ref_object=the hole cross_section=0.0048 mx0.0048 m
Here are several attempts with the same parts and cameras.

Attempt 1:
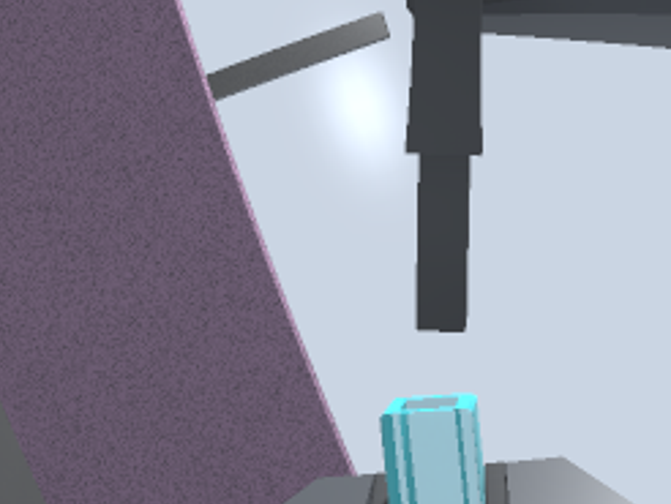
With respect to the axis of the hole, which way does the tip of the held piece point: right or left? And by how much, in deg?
6° left
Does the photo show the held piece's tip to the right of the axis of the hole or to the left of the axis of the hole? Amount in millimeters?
2 mm right
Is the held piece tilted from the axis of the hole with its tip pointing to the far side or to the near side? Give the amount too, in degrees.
6° to the far side
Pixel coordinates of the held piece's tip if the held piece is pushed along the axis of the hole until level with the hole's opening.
(449, 401)
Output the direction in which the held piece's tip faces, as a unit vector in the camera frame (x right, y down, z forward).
[-0.03, 0.99, 0.10]
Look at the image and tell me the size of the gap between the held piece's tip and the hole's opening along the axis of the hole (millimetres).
7

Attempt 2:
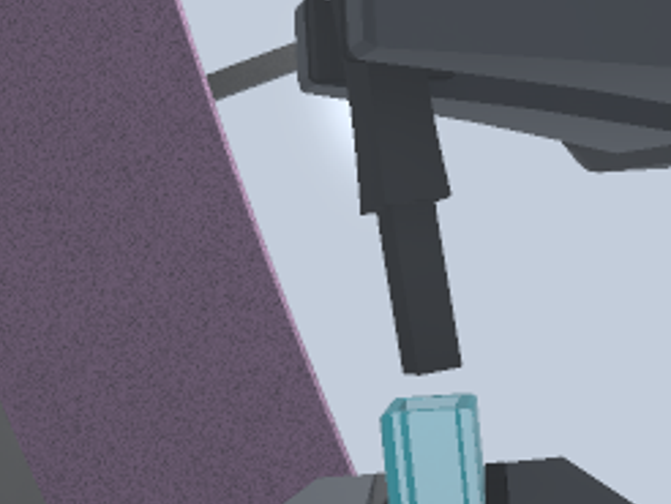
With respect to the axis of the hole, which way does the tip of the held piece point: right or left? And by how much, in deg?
4° right
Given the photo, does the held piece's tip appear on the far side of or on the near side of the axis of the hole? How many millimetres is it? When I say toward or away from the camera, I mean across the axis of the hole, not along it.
3 mm to the far side
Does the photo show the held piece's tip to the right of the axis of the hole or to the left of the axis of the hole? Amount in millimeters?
1 mm right
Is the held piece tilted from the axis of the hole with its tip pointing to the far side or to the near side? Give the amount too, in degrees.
4° to the near side
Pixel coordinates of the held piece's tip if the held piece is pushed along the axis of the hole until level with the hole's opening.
(435, 397)
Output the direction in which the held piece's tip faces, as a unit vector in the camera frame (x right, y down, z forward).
[0.17, 0.98, -0.06]
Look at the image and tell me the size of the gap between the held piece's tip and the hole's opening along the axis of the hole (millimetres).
2

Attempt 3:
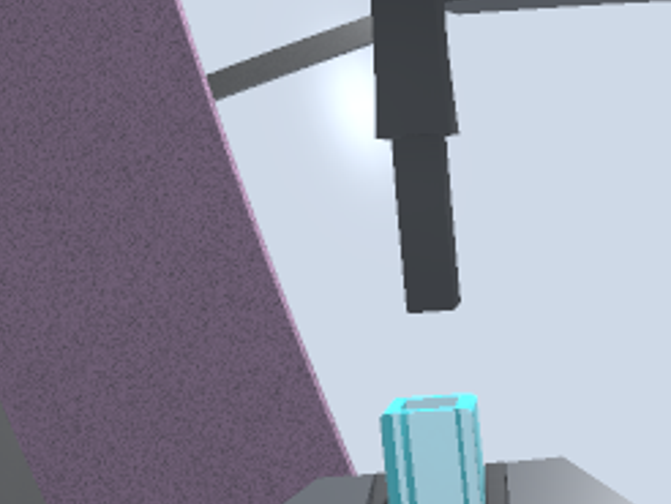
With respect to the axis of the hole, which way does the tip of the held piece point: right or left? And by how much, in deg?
0°
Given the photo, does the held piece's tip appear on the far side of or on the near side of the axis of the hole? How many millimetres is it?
0 mm
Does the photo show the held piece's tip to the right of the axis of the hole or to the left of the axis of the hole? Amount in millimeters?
1 mm right
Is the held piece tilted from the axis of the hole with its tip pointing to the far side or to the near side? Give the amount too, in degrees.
2° to the far side
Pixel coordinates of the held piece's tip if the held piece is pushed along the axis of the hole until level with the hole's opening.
(443, 400)
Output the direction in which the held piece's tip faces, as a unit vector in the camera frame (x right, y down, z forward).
[0.08, 1.00, 0.03]
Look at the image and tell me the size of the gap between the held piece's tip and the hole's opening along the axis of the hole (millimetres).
8

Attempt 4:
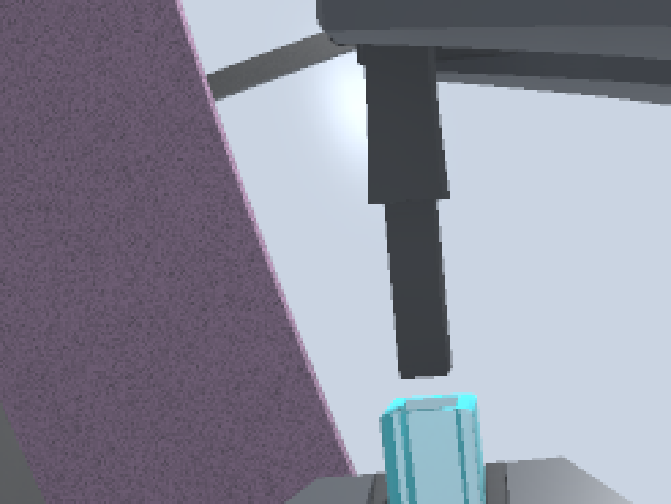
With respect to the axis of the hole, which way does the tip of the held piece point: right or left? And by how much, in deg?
0°
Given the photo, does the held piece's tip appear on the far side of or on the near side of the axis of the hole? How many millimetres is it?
0 mm
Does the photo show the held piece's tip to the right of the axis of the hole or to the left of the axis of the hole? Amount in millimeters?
0 mm
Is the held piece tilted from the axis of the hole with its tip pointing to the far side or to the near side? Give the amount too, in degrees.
0°
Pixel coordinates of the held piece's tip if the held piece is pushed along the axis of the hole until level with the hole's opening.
(429, 403)
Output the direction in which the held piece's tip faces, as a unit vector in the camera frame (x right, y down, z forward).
[0.08, 1.00, 0.00]
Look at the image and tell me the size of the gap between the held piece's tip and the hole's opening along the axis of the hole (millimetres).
3

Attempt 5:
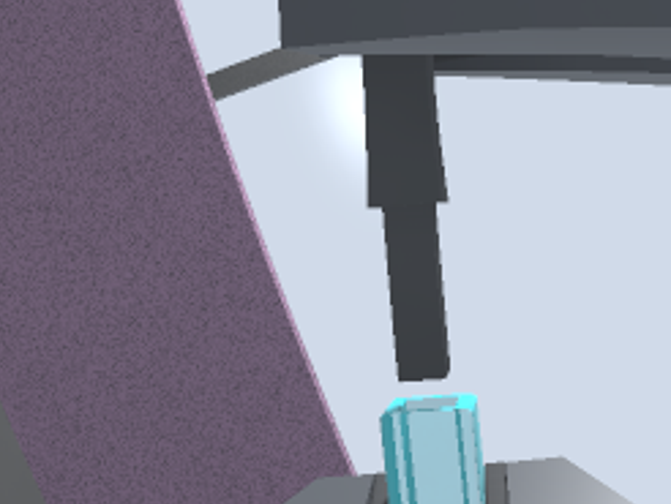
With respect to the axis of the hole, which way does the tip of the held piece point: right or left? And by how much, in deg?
0°
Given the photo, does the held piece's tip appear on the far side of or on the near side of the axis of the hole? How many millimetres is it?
0 mm
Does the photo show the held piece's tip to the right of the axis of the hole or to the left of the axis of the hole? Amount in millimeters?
0 mm
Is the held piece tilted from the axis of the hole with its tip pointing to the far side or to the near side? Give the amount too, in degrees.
0°
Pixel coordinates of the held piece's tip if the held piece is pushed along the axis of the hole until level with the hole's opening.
(427, 402)
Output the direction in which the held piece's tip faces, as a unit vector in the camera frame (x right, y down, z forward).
[0.08, 1.00, 0.00]
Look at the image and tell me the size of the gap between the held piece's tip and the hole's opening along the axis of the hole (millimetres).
2

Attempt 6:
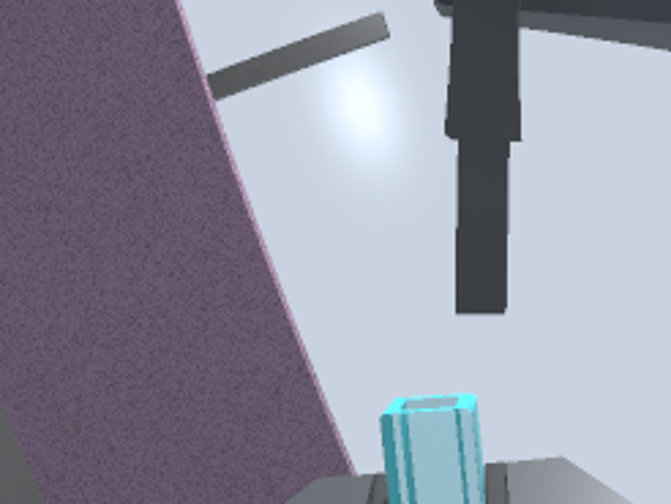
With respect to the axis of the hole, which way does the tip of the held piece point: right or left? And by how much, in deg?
6° left
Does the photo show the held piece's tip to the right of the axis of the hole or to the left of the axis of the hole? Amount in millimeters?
5 mm right
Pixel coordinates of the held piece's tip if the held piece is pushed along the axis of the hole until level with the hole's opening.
(489, 398)
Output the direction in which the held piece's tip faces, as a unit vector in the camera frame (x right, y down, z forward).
[-0.02, 1.00, 0.00]
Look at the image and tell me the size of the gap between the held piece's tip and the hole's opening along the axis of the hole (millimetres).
8

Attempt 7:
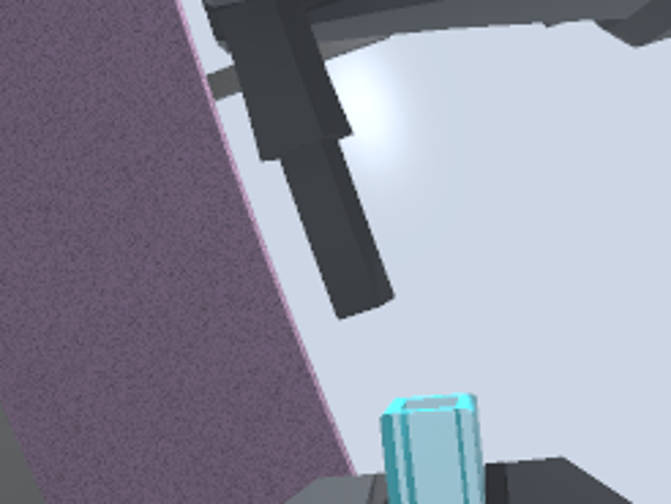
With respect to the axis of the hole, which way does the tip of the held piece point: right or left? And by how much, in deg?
15° right
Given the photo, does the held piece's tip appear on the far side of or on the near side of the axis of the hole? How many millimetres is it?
1 mm to the far side
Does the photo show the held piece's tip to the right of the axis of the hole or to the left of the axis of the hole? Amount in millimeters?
5 mm left
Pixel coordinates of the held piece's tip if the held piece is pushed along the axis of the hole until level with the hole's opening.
(376, 406)
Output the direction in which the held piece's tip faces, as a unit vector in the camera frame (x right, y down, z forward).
[0.34, 0.94, 0.02]
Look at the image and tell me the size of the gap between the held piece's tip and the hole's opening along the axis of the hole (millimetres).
9

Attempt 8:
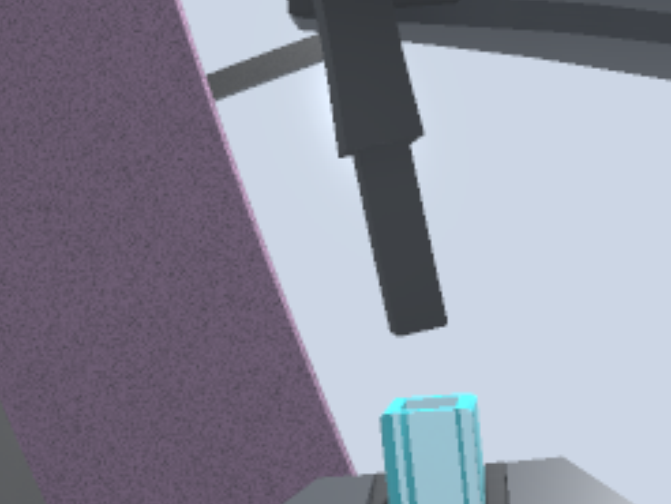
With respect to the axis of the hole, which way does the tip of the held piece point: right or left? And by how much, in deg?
7° right
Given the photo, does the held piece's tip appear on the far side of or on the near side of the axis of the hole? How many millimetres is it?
6 mm to the near side
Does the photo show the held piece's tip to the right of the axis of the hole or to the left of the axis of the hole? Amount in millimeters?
0 mm
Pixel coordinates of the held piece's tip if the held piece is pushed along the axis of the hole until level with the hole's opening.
(427, 417)
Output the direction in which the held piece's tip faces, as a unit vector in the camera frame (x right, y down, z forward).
[0.21, 0.98, 0.01]
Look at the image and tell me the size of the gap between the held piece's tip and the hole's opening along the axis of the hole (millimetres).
7
